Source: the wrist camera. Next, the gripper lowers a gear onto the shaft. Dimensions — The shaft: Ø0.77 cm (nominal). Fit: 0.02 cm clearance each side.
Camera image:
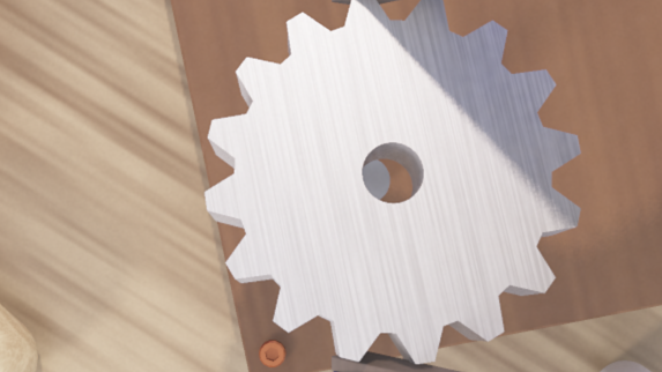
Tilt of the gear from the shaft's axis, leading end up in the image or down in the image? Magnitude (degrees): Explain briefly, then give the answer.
Leading end at (384, 186)
10 mm back along its center line: (390, 176)
If it were straight, that would be at (386, 189)
The difference has a component of 12.9 px up in the image
At about 7.42 px/mm, that's 12.9 / 7.42 = 1.7 mm
Its rear end leans asin(1.7 / 10) = 10° that way, so its leading end points down in the image
Answer: down, 10°
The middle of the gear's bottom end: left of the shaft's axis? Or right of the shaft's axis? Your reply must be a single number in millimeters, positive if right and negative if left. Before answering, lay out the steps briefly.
Leading end at (384, 186), shaft at (366, 180)
Gap along the axis ≈ 20.5 mm
Pushed straight on, it lands at (379, 182)
Its miss has a component of 13.0 px right
Scale that way ≈ 6.03 px/mm
Offset = 13.0 / 6.03 = 2.2 mm
Answer: +2.2
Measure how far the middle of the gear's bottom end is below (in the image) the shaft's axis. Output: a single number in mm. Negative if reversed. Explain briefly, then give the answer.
Leading end at (384, 186), shaft at (366, 180)
Gap along the axis ≈ 20.5 mm
Pushed straight on, it lands at (379, 182)
Its miss has a component of 2.0 px down in the image
Scale that way ≈ 6.01 px/mm
Offset = 2.0 / 6.01 = 0.3 mm
Answer: +0.3
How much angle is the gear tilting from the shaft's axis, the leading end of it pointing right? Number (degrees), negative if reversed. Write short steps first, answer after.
Leading end at (384, 186)
10 mm back along its center line: (390, 176)
If it were straight, that would be at (386, 189)
The difference has a component of 4.0 px right
At about 7.46 px/mm, that's 4.0 / 7.46 = 0.5 mm
Its rear end leans asin(0.5 / 10) = 3° that way, so its leading end points left
Answer: -3
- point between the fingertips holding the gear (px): (348, 179)
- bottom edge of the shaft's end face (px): (366, 203)
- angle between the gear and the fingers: 38°
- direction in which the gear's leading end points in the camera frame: [0.01, 0.15, 0.99]
